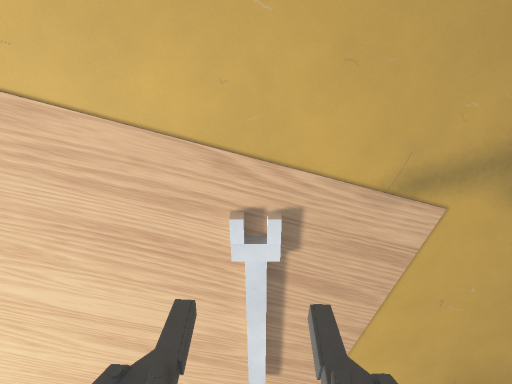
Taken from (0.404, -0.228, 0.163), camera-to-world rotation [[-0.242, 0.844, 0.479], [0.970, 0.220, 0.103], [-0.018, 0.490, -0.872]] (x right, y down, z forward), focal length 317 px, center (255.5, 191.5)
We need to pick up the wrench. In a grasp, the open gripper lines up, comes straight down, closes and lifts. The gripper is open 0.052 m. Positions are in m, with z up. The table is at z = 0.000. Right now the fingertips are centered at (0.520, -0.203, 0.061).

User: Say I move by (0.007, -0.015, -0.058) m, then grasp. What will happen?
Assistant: A finger hits the wrench on the way in.

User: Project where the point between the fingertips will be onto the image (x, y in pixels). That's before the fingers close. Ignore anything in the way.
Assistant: (229, 237)

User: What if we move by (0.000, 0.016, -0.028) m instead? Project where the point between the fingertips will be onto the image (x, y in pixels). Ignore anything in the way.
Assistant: (281, 272)

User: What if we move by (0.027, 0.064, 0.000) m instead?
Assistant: (359, 365)

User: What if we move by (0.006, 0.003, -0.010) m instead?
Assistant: (255, 303)

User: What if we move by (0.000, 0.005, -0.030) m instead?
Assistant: (263, 266)

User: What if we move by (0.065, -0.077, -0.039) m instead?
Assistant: (114, 305)

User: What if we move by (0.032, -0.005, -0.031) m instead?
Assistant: (232, 300)

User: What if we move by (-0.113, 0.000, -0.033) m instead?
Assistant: (324, 41)
